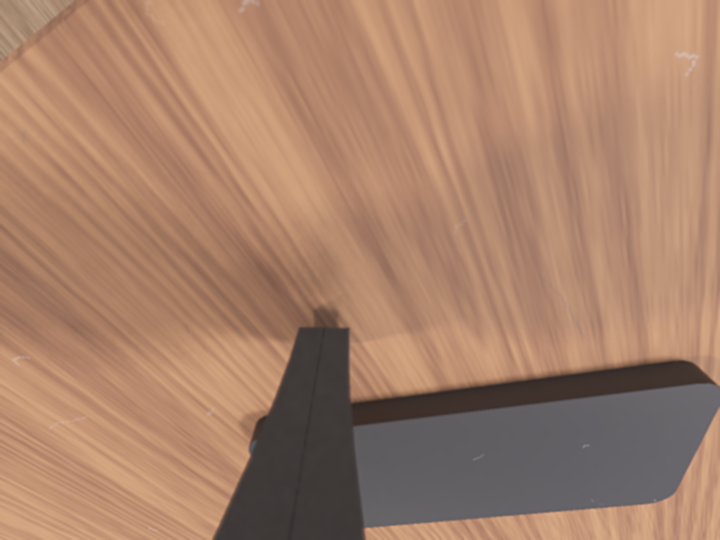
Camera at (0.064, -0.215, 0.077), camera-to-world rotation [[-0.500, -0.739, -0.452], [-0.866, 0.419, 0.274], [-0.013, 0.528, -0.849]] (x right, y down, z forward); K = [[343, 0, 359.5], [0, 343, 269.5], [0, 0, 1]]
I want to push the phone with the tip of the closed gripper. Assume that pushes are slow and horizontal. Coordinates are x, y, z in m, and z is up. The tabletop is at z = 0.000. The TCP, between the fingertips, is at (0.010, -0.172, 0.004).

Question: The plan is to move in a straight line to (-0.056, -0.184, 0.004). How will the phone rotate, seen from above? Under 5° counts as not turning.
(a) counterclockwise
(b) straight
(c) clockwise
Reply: b

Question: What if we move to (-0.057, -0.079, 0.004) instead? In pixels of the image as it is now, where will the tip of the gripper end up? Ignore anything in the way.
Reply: (232, 512)
